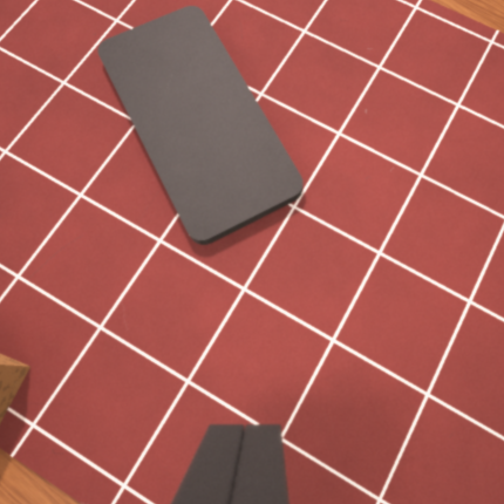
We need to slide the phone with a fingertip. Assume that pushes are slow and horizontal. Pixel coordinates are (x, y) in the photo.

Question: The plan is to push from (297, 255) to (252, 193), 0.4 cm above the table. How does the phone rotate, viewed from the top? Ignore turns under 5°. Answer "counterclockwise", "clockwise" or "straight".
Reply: straight
